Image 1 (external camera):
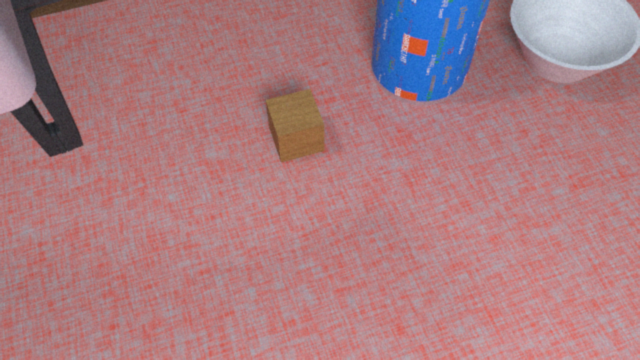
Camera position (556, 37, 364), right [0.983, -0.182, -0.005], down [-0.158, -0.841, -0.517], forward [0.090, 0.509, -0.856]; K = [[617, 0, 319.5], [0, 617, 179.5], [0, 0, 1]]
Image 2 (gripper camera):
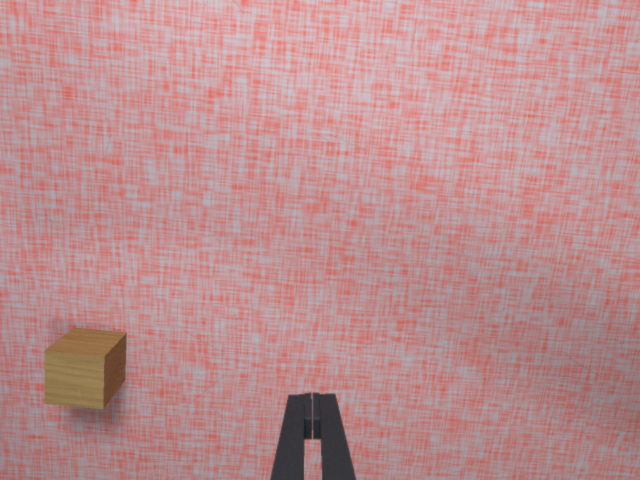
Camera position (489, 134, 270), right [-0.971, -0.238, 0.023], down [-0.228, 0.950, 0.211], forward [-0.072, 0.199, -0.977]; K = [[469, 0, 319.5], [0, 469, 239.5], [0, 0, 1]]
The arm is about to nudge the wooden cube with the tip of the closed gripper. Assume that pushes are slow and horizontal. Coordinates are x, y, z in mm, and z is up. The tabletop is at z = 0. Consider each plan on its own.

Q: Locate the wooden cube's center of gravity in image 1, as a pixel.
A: (295, 125)

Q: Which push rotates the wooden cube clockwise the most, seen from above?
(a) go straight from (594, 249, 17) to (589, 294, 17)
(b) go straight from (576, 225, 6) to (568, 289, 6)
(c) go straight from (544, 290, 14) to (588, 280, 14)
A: (b)

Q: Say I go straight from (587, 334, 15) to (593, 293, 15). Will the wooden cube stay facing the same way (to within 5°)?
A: No

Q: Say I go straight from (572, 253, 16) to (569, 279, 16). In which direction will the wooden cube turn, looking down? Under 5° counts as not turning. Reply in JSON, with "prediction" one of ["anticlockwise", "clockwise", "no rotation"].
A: {"prediction": "clockwise"}

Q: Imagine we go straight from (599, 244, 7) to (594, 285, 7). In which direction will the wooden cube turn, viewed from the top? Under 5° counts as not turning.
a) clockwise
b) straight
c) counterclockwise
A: c

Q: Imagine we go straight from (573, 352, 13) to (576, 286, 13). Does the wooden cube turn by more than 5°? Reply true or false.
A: true
